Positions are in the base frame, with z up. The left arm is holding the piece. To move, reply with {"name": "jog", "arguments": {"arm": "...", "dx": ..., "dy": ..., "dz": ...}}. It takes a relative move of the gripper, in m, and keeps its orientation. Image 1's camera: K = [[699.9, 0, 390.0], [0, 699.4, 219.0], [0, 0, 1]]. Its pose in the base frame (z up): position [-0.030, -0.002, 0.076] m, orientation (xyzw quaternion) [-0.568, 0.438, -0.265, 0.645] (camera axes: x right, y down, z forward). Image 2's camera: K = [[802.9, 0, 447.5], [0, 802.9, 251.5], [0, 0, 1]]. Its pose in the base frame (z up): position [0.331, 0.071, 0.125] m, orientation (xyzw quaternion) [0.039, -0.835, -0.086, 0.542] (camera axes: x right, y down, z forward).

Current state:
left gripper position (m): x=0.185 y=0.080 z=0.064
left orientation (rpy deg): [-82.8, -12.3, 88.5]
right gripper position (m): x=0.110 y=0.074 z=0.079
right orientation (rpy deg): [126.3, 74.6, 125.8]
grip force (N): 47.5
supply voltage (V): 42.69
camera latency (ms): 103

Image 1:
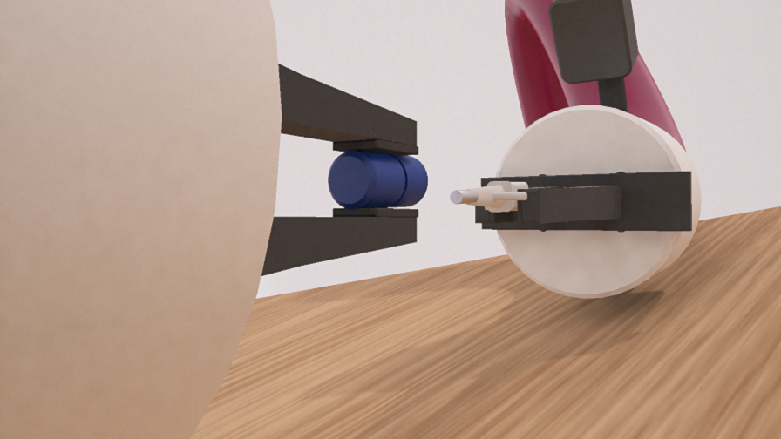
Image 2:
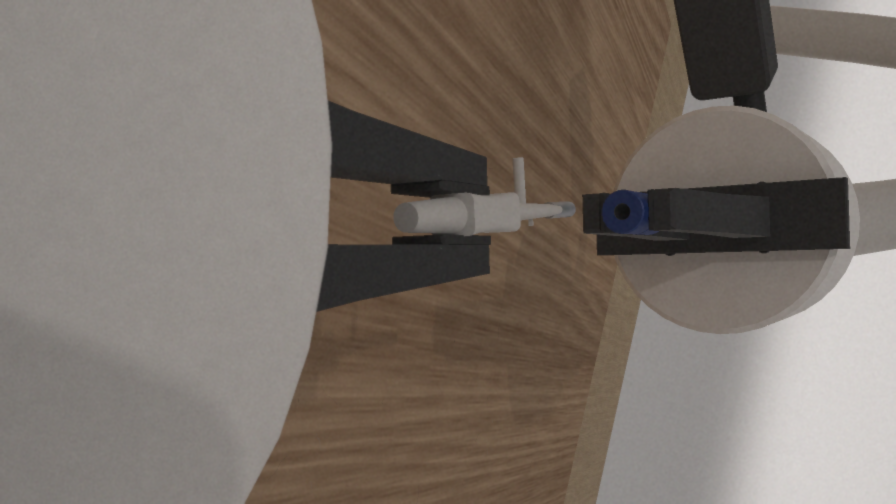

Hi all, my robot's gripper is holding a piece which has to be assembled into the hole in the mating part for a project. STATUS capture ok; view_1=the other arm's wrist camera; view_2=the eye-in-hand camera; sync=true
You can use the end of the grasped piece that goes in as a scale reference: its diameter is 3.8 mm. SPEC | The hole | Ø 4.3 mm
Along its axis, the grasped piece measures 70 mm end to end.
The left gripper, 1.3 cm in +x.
{"name": "jog", "arguments": {"arm": "left", "dx": 0.013, "dy": 0.000, "dz": 0.000}}
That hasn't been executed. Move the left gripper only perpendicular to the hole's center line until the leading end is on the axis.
{"name": "jog", "arguments": {"arm": "left", "dx": 0.000, "dy": -0.001, "dz": 0.004}}
